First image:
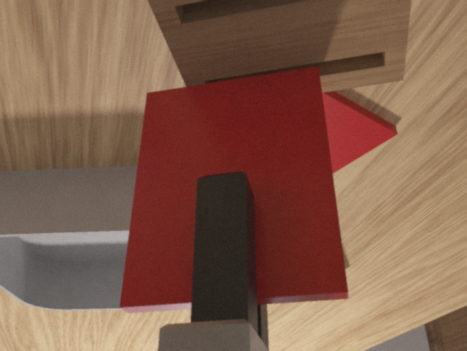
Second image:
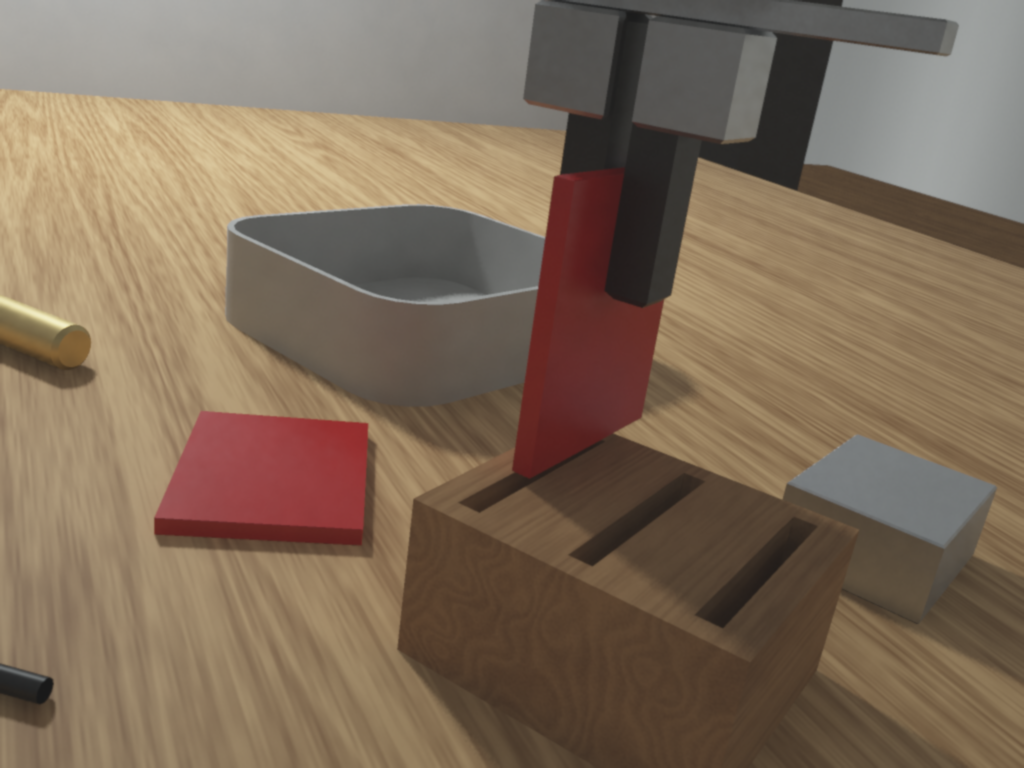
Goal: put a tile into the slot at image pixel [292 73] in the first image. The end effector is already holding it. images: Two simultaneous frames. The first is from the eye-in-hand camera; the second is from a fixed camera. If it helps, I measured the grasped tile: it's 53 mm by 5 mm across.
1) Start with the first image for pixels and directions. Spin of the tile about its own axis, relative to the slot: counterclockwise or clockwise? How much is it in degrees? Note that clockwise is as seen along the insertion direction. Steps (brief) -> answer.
Across its leading end, its midline runs from [149, 97] to [319, 72]
Matched to the slot, that would run from [150, 98] to [319, 71]
So it's rolled about 1° clockwise
Final answer: 1° clockwise
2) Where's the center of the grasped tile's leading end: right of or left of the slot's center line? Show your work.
Leading end at [231, 85], slot at [292, 73]
Gap along the axis ≈ 1.3 mm
Pushed straight in, it lands at [231, 82]
Its miss has a component of 61.1 px left
Scale that way ≈ 3.3 px/mm
Offset = 61.1 / 3.3 = 18.5 mm
Final answer: left
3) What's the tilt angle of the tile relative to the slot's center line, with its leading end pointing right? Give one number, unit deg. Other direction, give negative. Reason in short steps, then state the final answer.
Leading end at [231, 85]
30 mm back along its center line: [231, 167]
If it were straight, that would be at [231, 167]
The difference has a component of 0.1 px right
At about 3.66 px/mm, that's 0.1 / 3.66 = 0.0 mm
Its back end leans asin(0.0 / 30) = 0° that way
Final answer: 0
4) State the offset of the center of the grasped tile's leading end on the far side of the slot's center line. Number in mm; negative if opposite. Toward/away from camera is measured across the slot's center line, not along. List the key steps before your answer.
The first image: leading end at [231, 85], slot at [292, 73]
The second image: leading end at [581, 442], slot at [538, 469]
Let g be the gap along the axis, d the offset away from the first image's camera, and s the offset to the right in the first image
s ≈ -18.6 mm
In the first image it looks 1.3 mm out along the axis: 0.72 g + 0.69 d + 0.06 s = 1.3
In the second image it looks 9.6 mm across the axis (right is positive): -0.79 d - 0.61 s = 9.6
Solving: g = 1.2 mm, d = 2.2 mm
Final answer: 2.2
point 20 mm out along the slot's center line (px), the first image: [297, 126]
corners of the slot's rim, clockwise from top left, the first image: [203, 80], [385, 51], [384, 66], [208, 93]
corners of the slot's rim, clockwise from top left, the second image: [457, 502], [586, 433], [605, 441], [479, 513]
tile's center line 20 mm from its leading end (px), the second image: [594, 367]
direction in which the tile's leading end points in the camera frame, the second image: [-0.13, 0.92, 0.37]
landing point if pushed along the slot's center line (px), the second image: [580, 447]
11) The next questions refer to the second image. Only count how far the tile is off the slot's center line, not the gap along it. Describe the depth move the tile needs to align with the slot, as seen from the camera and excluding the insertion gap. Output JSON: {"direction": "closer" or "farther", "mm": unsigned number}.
{"direction": "closer", "mm": 16.2}
